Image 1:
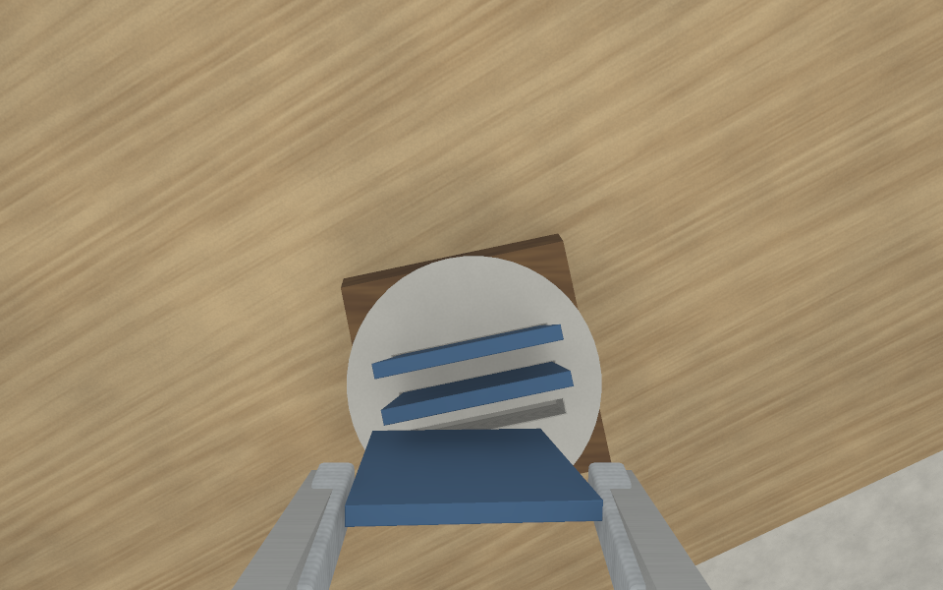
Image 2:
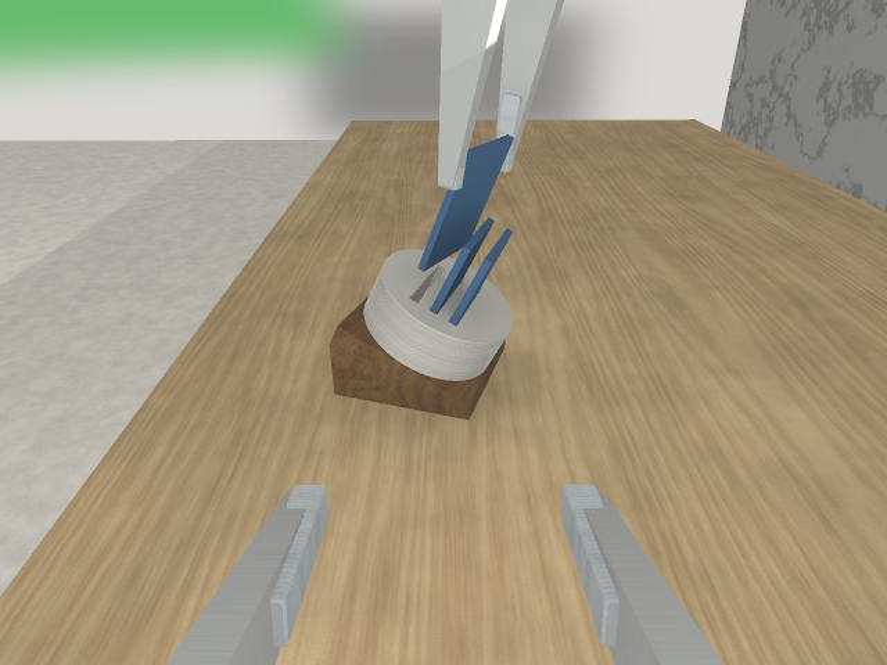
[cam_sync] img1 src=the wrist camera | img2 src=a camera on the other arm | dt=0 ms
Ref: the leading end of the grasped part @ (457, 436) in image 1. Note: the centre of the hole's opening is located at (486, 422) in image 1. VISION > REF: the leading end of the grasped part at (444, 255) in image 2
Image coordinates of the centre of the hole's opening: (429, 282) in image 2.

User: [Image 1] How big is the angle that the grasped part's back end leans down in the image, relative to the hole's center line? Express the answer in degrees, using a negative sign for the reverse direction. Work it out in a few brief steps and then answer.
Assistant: Leading end at (457, 436)
50 mm back along its center line: (469, 487)
If it were straight, that would be at (447, 474)
The difference has a component of 12.7 px down in the image
At about 4.86 px/mm, that's 12.7 / 4.86 = 2.6 mm
Its back end leans asin(2.6 / 50) = 3° that way, so its leading end points up in the image
Answer: 3
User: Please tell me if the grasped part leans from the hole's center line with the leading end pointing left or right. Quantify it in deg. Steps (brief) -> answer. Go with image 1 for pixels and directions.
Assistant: Leading end at (457, 436)
50 mm back along its center line: (469, 487)
If it were straight, that would be at (447, 474)
The difference has a component of 22.0 px right
At about 4.79 px/mm, that's 22.0 / 4.79 = 4.6 mm
Its back end leans asin(4.6 / 50) = 5° that way, so its leading end points left
Answer: 5 deg left
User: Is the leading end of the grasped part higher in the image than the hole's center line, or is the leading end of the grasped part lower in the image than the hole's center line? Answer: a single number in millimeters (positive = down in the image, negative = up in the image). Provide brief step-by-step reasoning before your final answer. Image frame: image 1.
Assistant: Leading end at (457, 436), hole at (486, 422)
Gap along the axis ≈ 14.1 mm
Pushed straight in, it lands at (459, 428)
Its miss has a component of 6.7 px down in the image
Scale that way ≈ 3.32 px/mm
Offset = 6.7 / 3.32 = 2.0 mm
Answer: 2.0
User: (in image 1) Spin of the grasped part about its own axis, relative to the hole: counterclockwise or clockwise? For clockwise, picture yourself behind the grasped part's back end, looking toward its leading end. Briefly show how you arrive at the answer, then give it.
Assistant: Across its leading end, its midline runs from (372, 437) to (540, 435)
Matched to the hole, that would run from (374, 454) to (538, 418)
So it's rolled about 12° clockwise
Answer: Clockwise
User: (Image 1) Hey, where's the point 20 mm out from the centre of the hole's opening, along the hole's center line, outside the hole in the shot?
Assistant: (486, 432)
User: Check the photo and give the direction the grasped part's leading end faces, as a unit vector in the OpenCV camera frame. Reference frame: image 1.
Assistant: [-0.07, 0.00, 1.00]
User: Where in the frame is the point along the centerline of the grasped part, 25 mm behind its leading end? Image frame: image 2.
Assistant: (459, 217)
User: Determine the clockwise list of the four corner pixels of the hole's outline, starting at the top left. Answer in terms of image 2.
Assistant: (439, 264), (446, 268), (417, 302), (409, 298)
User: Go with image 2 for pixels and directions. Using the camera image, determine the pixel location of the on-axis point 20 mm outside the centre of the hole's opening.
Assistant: (444, 252)
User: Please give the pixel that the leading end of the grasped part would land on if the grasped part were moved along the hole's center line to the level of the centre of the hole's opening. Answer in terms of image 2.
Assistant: (433, 276)
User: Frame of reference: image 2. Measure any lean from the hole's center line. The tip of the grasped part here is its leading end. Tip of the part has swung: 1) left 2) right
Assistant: 2
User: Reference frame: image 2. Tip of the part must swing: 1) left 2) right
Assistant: 1
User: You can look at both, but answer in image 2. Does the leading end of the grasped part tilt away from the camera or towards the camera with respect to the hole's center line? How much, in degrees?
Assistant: 4 deg away
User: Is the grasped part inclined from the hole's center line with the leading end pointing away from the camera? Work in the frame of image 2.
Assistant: Yes
